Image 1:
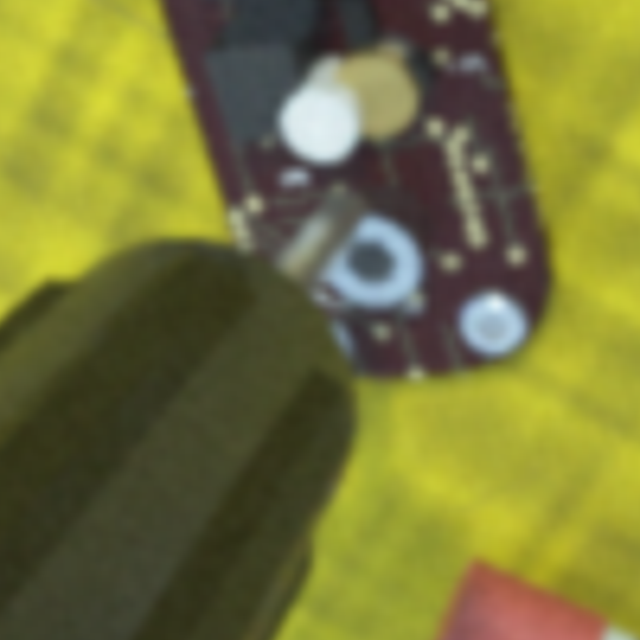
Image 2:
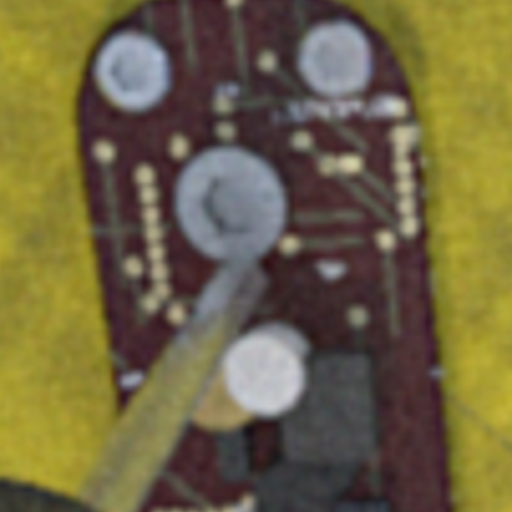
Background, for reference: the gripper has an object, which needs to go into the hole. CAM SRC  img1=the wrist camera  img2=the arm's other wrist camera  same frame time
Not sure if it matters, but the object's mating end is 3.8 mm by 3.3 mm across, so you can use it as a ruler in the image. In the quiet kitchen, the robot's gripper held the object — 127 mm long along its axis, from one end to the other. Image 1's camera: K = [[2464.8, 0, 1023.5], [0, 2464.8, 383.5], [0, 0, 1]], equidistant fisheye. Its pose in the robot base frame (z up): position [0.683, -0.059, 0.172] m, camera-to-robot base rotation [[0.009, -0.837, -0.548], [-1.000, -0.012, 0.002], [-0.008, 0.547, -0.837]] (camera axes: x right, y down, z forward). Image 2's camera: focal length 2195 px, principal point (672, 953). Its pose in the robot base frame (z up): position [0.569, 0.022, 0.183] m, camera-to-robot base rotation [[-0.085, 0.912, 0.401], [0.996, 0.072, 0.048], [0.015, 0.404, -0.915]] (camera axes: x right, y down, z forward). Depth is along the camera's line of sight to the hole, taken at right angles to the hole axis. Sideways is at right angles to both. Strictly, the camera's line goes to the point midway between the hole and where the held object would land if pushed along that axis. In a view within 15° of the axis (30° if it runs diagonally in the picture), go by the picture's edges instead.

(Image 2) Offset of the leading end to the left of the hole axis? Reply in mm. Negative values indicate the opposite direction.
-0.7
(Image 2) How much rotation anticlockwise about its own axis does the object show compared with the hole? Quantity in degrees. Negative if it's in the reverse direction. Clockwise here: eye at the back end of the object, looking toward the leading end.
-7
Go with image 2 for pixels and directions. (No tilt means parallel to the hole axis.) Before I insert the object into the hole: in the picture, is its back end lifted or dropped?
Dropped
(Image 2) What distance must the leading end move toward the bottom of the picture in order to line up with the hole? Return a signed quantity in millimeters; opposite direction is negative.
-5.1
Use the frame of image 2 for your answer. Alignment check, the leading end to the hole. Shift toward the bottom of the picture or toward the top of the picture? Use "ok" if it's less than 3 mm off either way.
Up
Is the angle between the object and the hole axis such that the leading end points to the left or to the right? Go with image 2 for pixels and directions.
Right
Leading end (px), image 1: (347, 210)
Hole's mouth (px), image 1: (371, 262)
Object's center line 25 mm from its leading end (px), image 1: (281, 291)
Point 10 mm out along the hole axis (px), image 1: (340, 329)
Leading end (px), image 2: (243, 276)
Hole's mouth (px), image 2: (230, 205)
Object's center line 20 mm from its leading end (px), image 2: (171, 394)
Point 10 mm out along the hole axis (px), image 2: (206, 218)
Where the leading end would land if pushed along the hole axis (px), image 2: (245, 275)
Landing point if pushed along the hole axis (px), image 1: (349, 206)
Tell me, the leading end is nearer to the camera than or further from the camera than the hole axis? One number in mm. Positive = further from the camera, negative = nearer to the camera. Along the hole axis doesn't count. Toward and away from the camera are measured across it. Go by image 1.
-3.8
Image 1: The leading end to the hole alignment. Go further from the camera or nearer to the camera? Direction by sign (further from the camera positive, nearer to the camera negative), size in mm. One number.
3.8
